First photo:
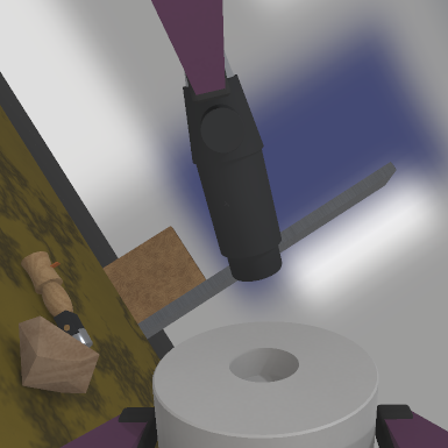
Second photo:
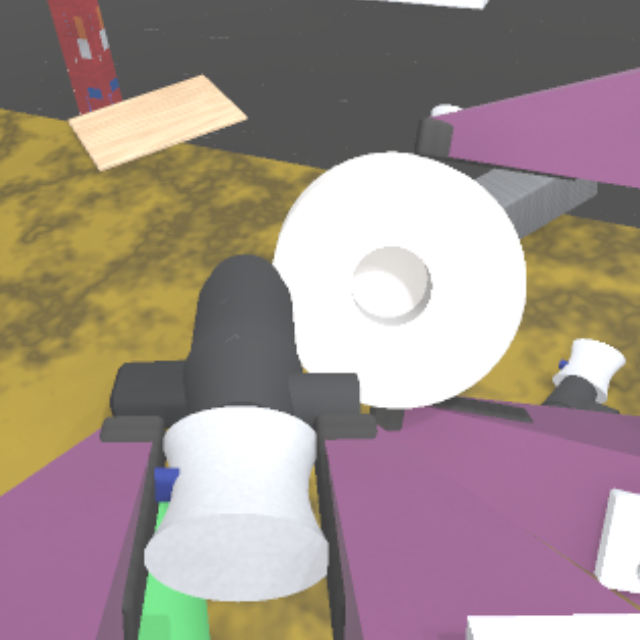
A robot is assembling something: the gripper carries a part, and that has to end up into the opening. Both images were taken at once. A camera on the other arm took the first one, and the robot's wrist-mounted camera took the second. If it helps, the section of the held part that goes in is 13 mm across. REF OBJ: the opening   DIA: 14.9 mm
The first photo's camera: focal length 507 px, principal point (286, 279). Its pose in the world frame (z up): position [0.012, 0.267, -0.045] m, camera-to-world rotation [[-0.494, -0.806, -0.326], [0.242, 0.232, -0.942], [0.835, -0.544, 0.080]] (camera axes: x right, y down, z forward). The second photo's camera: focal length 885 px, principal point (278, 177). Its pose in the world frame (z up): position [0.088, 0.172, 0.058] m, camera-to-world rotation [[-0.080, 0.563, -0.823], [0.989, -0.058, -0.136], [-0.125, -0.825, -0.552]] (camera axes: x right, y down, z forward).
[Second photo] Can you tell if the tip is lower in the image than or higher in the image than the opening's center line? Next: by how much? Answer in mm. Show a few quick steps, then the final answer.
Tip at (245, 288), opening at (391, 286)
Gap along the axis ≈ 12.2 mm
Pushed straight in, it lands at (250, 274)
Its miss has a component of 10.8 px up in the image
Scale that way ≈ 5.41 px/mm
Offset = 10.8 / 5.41 = 2.0 mm
Answer: 2.0 mm higher
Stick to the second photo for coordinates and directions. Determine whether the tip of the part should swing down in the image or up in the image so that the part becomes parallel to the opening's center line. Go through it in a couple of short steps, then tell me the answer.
Tip at (245, 288)
50 mm back along its center line: (241, 468)
If it were straight, that would be at (214, 380)
The difference has a component of 91.5 px down in the image
At about 8.54 px/mm, that's 91.5 / 8.54 = 10.7 mm
Its back end leans asin(10.7 / 50) = 12° that way, so its tip points up in the image
Answer: down
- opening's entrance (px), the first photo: (264, 363)
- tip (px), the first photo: (257, 270)
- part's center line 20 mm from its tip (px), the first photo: (238, 194)
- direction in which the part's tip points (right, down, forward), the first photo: [0.20, 0.89, 0.42]
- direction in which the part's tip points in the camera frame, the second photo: [-0.03, -0.29, 0.96]
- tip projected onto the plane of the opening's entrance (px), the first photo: (258, 314)
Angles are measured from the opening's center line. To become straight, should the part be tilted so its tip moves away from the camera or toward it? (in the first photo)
It should be tilted so its tip moves toward the camera.
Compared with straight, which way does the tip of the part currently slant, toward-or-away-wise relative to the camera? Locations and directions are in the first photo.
Away from the camera
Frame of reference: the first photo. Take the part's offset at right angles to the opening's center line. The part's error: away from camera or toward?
Away from the camera.
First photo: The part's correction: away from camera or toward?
Toward the camera.
